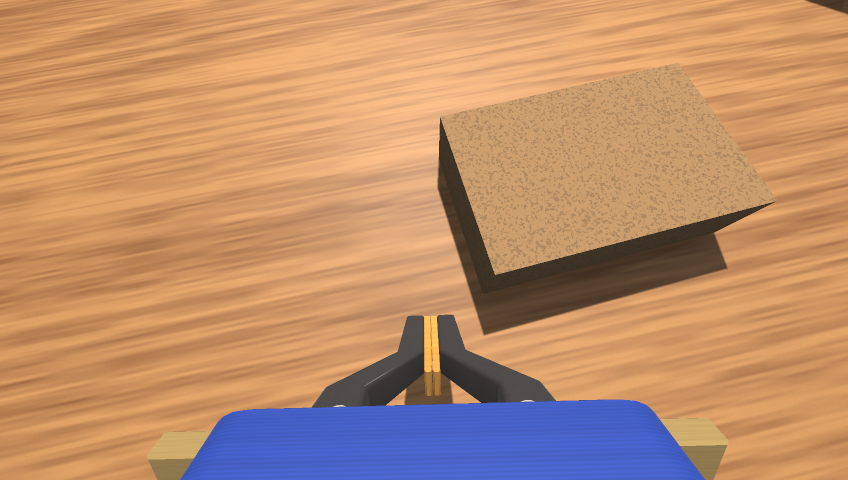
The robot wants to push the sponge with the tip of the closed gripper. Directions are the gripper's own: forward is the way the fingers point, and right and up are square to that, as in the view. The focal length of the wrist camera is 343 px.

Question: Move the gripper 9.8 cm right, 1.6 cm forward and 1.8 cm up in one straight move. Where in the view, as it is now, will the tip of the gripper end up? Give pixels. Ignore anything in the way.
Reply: (703, 249)

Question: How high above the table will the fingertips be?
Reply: 2.6 cm

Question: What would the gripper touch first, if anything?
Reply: Nothing
